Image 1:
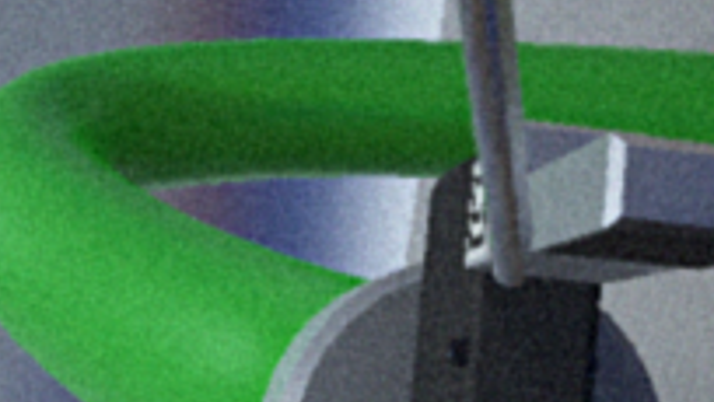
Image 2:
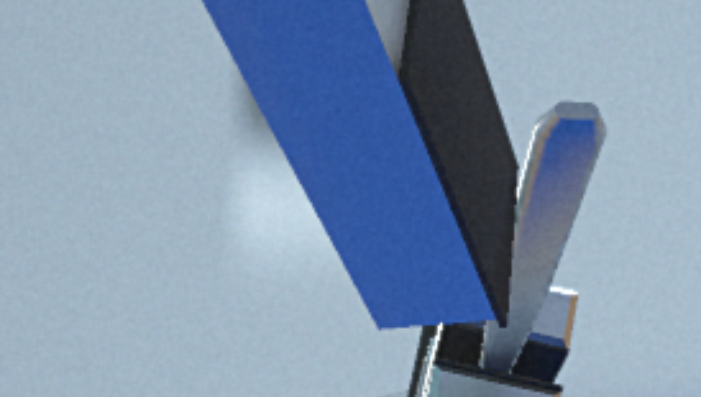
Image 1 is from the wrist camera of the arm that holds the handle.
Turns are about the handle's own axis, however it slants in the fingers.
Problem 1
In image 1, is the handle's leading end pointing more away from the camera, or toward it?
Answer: away
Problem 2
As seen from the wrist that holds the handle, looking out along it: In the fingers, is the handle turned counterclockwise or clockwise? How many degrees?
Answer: 15 deg clockwise
